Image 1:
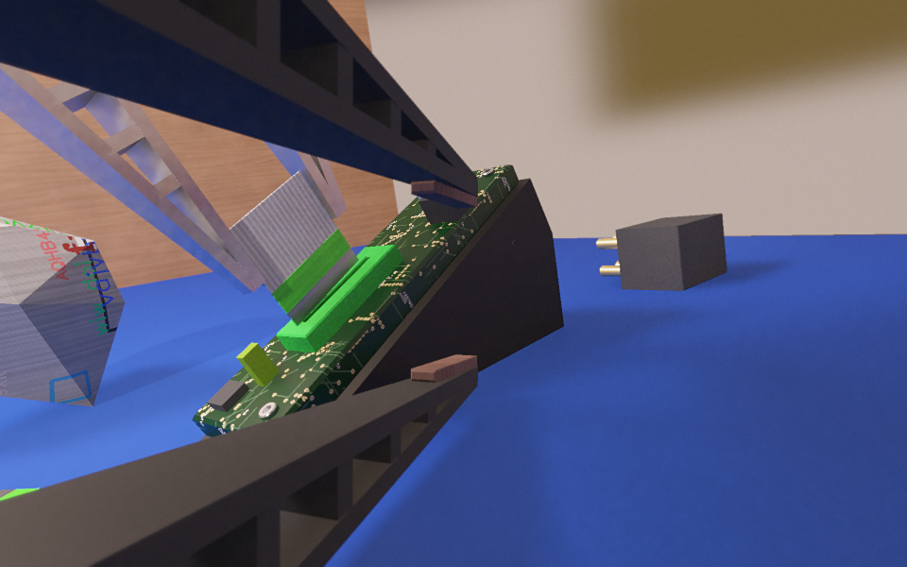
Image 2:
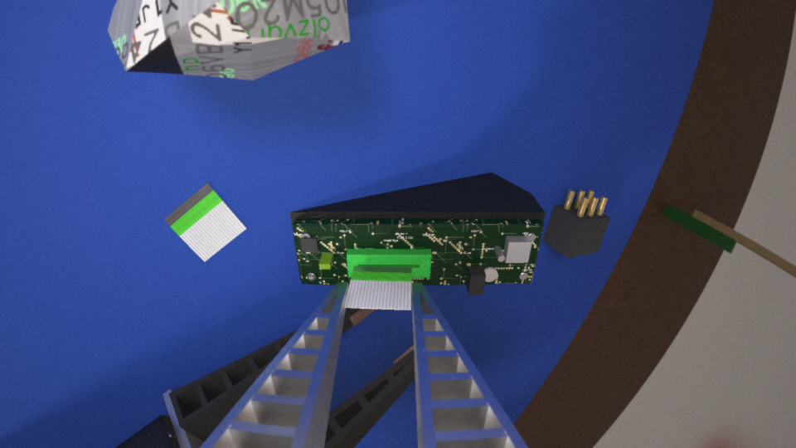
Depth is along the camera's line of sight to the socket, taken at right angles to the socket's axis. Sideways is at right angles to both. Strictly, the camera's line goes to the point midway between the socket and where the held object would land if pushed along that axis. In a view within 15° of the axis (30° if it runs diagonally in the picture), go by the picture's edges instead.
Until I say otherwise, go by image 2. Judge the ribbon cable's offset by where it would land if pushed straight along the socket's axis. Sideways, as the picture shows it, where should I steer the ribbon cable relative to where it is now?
Further right
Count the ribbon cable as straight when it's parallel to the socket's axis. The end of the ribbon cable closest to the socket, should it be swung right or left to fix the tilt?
It should be swung left.
